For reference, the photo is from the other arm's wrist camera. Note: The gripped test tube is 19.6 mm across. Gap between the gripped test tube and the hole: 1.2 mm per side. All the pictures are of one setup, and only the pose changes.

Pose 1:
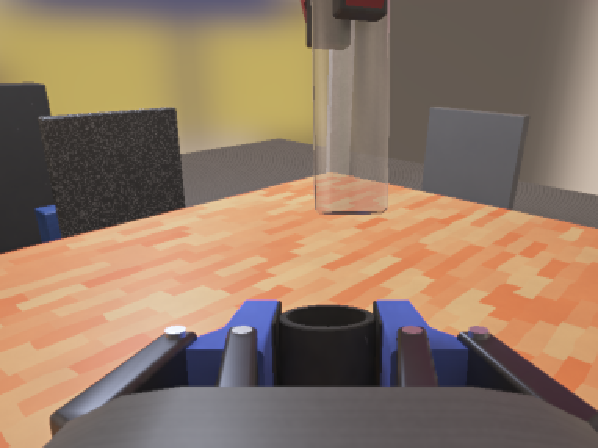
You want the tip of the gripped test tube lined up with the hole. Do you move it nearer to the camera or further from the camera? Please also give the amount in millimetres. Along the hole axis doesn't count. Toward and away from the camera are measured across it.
nearer, 1.9 mm

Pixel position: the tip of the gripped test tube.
(351, 212)

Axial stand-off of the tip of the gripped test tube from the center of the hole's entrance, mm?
27.8 mm

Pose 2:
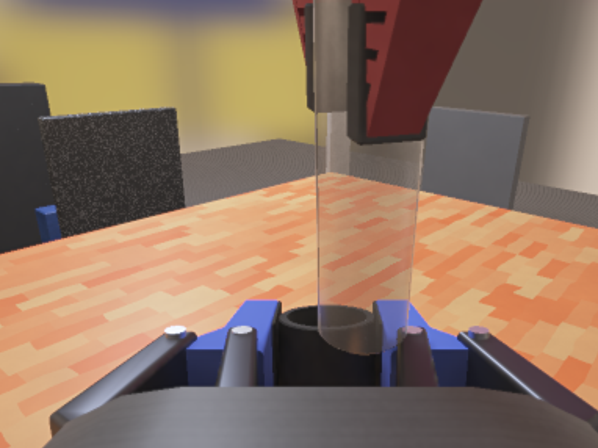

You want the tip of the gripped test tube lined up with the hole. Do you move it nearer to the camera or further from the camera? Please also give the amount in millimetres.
further, 25.5 mm

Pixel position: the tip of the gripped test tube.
(362, 329)

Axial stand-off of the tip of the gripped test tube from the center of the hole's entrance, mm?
3.6 mm

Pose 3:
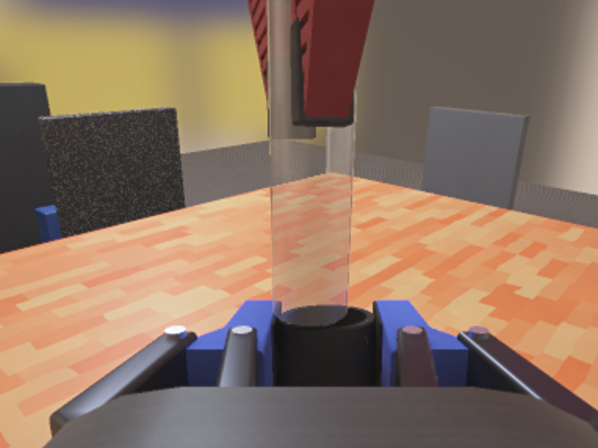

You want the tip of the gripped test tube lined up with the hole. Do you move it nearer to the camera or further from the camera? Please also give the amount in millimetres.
further, 6.0 mm

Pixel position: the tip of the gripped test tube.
(310, 311)

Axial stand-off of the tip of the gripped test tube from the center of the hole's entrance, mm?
2.6 mm

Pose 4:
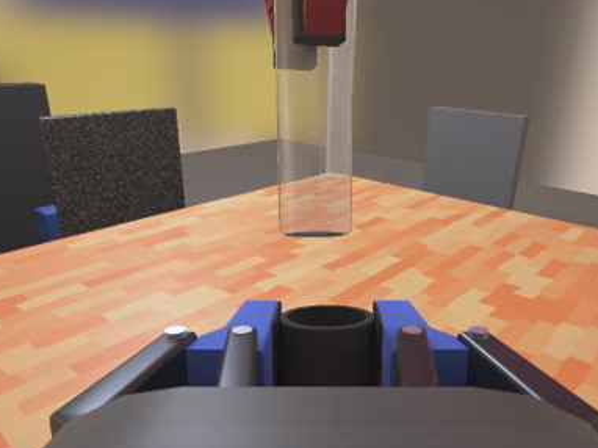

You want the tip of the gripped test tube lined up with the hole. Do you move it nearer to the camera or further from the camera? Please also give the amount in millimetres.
nearer, 1.6 mm

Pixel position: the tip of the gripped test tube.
(315, 234)

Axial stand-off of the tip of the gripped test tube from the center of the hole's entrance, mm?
22.2 mm

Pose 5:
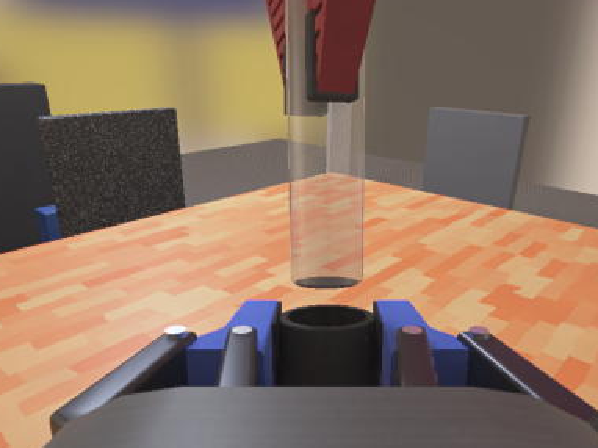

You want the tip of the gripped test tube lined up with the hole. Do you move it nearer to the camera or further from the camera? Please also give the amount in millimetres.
0.0 mm

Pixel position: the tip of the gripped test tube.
(326, 282)

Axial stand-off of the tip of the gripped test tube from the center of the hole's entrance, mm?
9.3 mm

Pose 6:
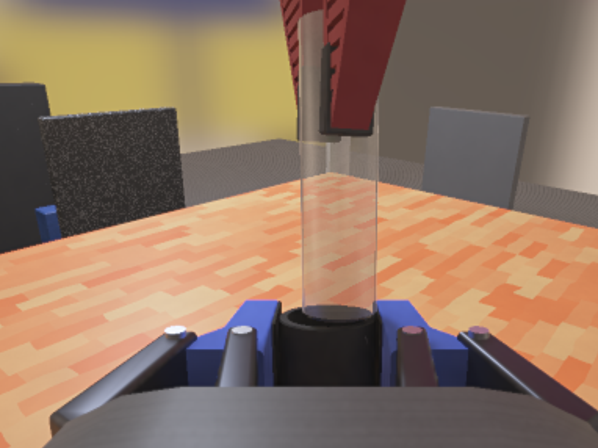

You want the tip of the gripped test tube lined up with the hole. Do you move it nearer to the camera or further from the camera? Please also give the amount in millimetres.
further, 3.6 mm

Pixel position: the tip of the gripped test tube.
(339, 313)

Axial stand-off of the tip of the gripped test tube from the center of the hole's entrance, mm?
1.6 mm

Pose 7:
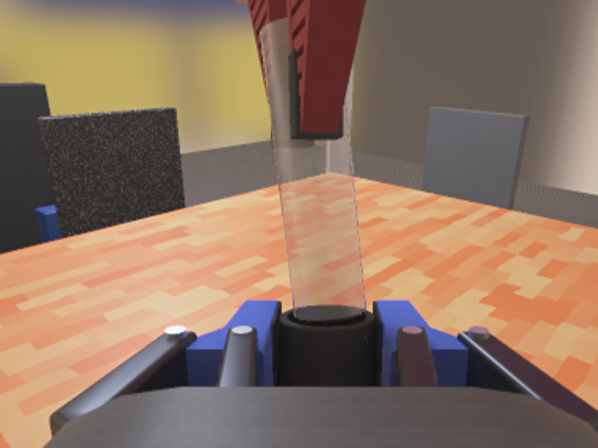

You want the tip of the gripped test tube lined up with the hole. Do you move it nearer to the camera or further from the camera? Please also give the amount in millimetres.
further, 2.2 mm

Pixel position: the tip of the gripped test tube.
(330, 314)

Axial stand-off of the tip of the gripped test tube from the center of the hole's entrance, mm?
1.1 mm

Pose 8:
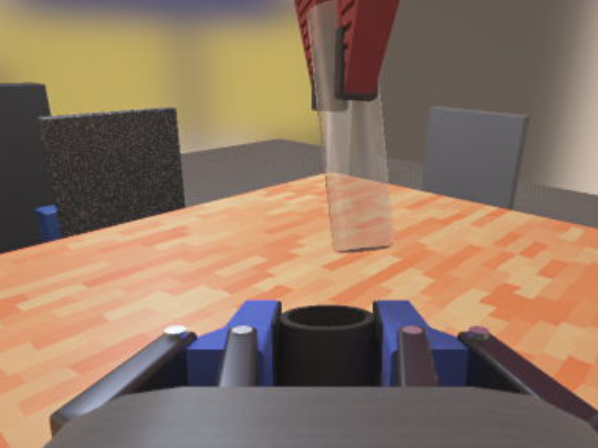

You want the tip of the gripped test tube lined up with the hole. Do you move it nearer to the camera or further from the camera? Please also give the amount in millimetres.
nearer, 25.6 mm

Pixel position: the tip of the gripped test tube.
(363, 249)

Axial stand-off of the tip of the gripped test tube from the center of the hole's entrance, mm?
14.9 mm
